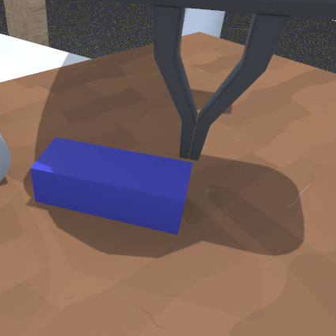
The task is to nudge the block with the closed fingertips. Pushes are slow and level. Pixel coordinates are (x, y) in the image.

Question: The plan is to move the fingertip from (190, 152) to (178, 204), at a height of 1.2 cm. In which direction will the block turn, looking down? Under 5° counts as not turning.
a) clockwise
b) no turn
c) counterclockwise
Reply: a
